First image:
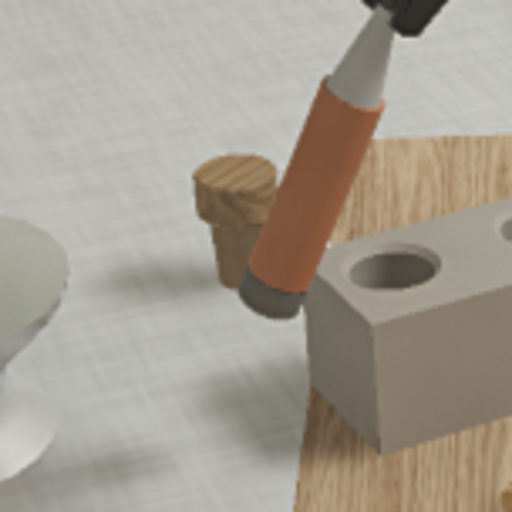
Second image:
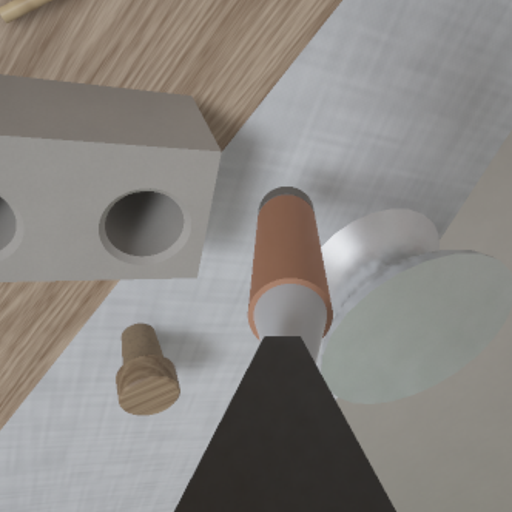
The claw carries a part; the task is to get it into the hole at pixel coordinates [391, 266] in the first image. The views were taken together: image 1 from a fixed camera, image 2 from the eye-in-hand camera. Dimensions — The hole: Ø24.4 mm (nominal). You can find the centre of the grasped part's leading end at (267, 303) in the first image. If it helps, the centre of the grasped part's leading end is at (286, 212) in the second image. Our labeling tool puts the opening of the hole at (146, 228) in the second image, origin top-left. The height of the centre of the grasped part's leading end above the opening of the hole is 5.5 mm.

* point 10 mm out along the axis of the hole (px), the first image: (389, 234)
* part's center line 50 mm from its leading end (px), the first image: (332, 144)
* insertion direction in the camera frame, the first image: [0.05, 0.85, 0.53]
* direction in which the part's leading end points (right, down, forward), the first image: [-0.37, 0.79, 0.49]
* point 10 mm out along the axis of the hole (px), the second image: (151, 248)
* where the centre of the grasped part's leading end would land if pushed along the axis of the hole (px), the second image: (280, 203)
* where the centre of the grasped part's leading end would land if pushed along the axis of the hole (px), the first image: (268, 321)
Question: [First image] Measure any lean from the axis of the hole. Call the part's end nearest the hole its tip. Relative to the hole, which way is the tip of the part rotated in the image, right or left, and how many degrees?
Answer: Left, 24.4 degrees
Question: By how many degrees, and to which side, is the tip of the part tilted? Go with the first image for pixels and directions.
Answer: 24.4° to the left
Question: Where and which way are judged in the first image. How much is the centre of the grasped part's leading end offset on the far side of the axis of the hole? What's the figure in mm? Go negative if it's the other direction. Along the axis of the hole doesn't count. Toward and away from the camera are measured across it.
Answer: -26.6
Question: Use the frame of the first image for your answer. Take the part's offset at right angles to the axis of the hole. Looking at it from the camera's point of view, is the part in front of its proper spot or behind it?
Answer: front
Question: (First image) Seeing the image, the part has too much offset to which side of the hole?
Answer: The left
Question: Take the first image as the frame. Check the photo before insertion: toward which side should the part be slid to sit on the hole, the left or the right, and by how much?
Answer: The right, 34.8 mm
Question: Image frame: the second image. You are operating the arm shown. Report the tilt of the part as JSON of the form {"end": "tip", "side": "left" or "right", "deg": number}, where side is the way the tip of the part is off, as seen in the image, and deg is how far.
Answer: {"end": "tip", "side": "right", "deg": 13.4}
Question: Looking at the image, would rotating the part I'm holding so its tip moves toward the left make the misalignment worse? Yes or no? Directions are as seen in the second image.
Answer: No
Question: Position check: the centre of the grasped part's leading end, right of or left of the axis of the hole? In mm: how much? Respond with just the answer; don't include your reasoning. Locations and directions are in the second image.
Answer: right, 42.3 mm
